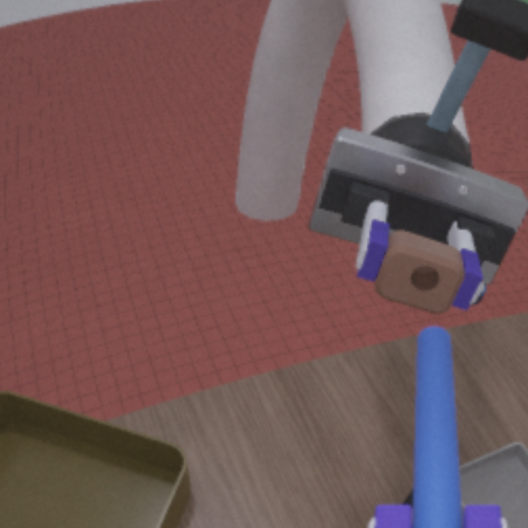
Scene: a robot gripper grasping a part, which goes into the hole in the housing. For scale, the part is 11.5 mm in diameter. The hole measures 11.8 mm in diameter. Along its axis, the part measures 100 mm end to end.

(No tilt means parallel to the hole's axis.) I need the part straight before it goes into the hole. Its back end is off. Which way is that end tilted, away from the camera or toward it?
Toward the camera.

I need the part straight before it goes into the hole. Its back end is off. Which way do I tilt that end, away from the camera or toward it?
Away from the camera.

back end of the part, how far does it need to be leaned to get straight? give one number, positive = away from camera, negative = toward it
+3°

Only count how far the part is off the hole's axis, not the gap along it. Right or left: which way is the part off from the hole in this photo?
It's off to the right.

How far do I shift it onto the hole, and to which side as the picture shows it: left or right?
2.1 mm to the left

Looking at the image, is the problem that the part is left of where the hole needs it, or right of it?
It's right of it.
